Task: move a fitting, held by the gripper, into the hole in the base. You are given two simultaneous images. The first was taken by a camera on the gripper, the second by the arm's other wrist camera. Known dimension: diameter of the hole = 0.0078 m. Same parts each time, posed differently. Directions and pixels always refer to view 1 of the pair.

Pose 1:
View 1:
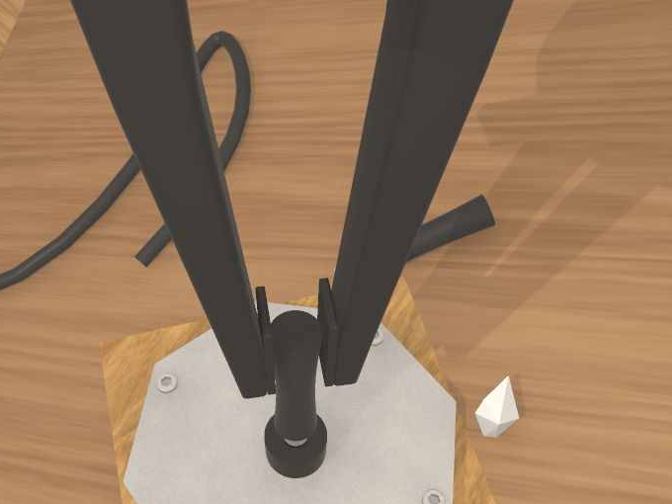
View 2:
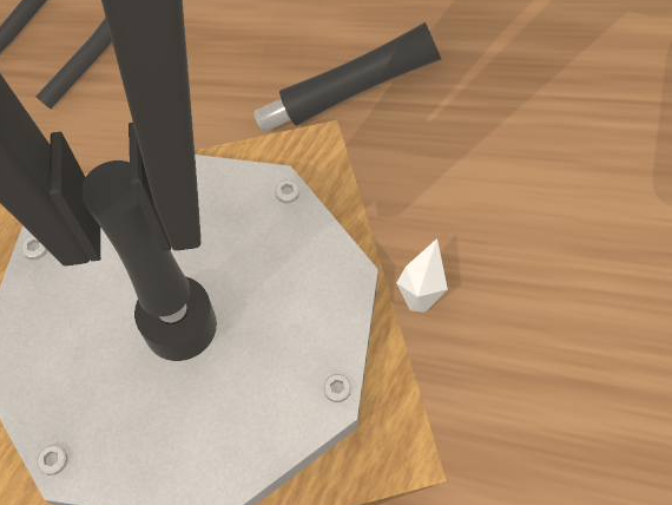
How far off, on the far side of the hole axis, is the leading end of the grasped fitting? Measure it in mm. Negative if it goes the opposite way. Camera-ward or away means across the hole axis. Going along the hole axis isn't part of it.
0.0

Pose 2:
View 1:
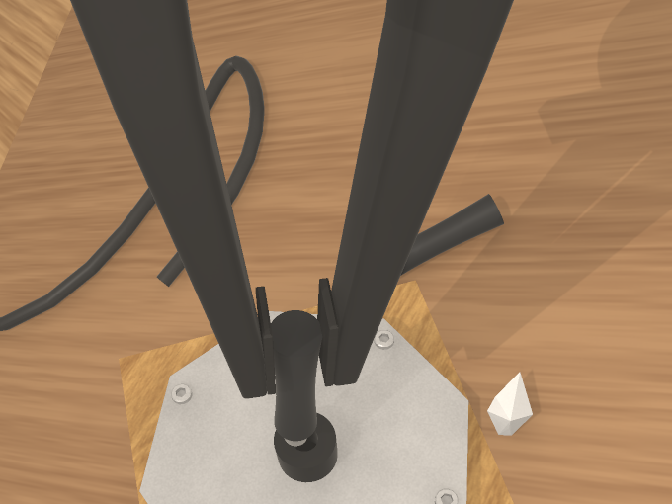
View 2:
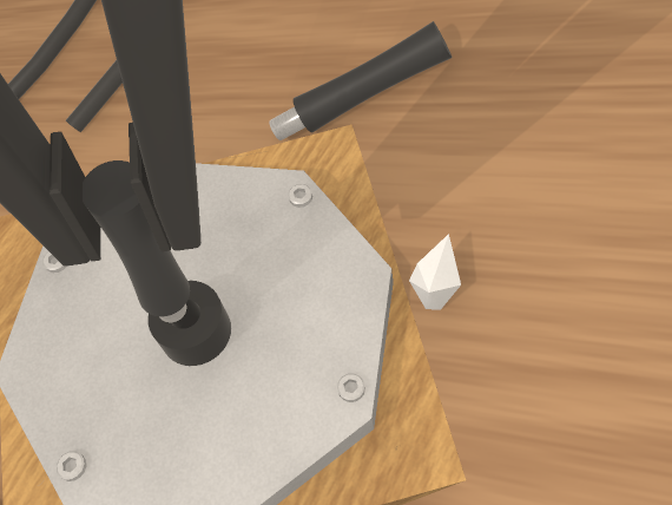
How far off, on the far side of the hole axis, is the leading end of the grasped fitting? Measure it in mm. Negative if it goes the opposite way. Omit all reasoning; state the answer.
0.6
